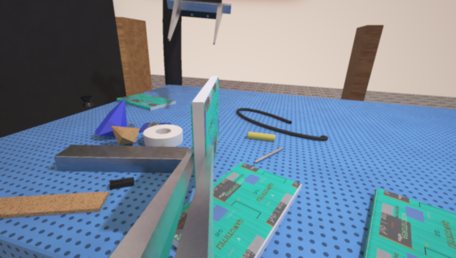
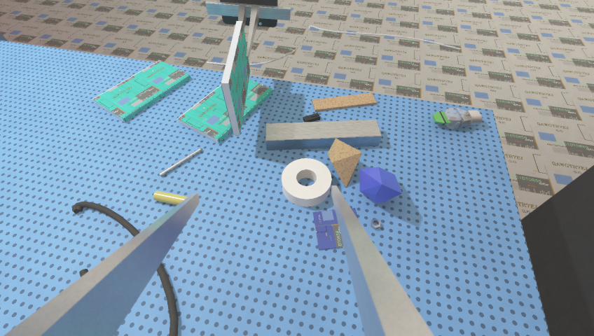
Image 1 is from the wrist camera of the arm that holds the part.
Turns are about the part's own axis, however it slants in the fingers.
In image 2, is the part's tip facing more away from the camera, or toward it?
Toward
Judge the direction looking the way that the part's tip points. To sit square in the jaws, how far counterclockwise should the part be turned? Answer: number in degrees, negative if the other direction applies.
4.5
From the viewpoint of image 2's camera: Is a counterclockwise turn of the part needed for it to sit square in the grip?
No
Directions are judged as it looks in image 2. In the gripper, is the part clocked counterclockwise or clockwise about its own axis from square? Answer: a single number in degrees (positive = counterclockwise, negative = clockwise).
4.5
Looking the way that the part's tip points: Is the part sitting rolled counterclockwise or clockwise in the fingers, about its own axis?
Clockwise
